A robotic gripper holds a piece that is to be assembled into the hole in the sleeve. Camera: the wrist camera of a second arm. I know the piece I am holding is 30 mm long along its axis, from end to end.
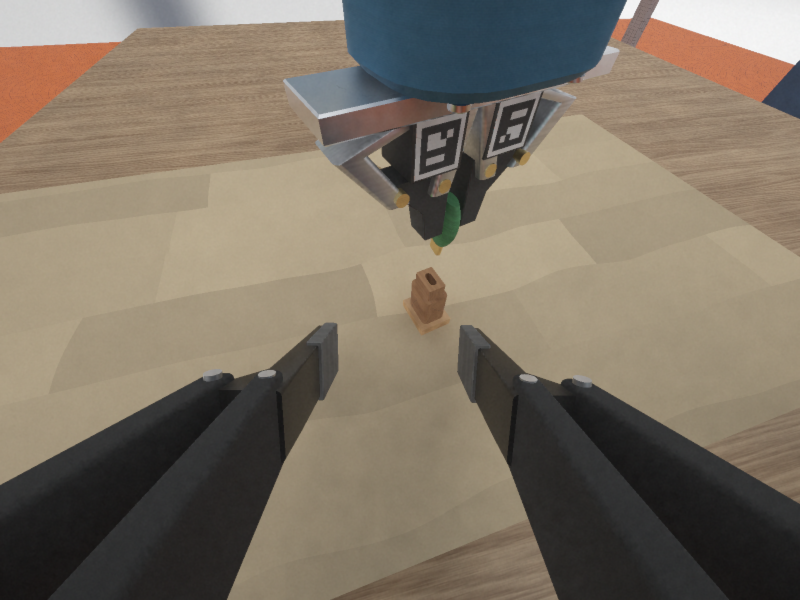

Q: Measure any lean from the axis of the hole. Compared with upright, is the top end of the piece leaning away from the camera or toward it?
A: toward
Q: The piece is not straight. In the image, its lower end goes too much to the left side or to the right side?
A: left
